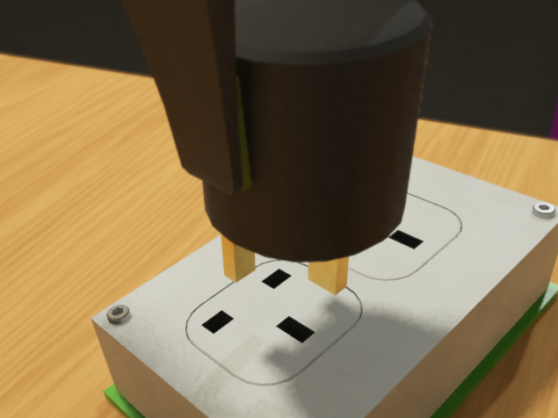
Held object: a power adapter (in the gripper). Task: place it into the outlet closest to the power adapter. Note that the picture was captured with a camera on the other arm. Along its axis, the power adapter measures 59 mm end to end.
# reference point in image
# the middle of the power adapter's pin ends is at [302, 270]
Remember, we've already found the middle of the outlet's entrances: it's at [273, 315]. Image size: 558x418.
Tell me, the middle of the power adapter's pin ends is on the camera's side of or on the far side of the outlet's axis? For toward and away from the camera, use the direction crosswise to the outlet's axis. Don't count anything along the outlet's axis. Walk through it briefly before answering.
Tip at [302, 270], outlet at [273, 315]
Gap along the axis ≈ 18.0 mm
Pushed straight in, it lands at [305, 324]
Its miss has a component of 11.4 px towards the camera
Scale that way ≈ 2.78 px/mm
Offset = 11.4 / 2.78 = 4.1 mm
Answer: camera's side
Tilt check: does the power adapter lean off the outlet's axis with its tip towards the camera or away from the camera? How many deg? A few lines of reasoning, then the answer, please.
If it were straight, the power adapter would be seen about 50° from end-on
It's seen about 50° from end-on
Its tail end leans 50 - 50 = 0°
Answer: 0 degrees
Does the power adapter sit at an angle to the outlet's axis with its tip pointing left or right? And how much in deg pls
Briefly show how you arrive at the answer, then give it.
Tip at [302, 270]
50 mm back along its center line: [306, 59]
If it were straight, that would be at [291, 60]
The difference has a component of 15.3 px right
At about 5.52 px/mm, that's 15.3 / 5.52 = 2.8 mm
Its tail end leans asin(2.8 / 50) = 3° that way, so its tip points left
Answer: 3 degrees left
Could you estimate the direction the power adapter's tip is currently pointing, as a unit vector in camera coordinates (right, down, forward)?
[0.04, 0.78, 0.62]
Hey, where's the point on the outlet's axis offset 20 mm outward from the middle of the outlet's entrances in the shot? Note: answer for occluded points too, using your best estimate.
[268, 255]
